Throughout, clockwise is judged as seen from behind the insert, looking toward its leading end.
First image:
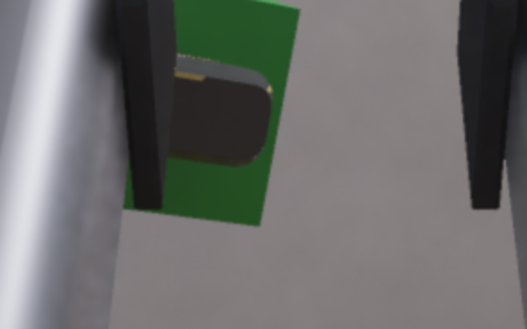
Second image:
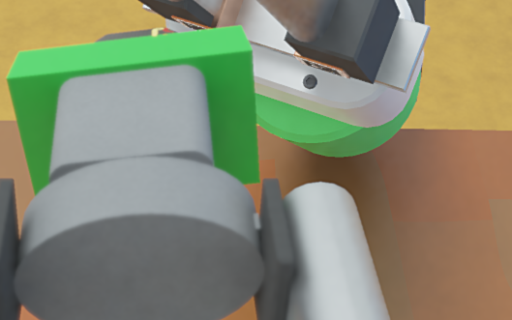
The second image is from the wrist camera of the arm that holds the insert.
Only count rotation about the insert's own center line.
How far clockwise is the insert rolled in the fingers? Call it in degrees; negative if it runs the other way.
-7
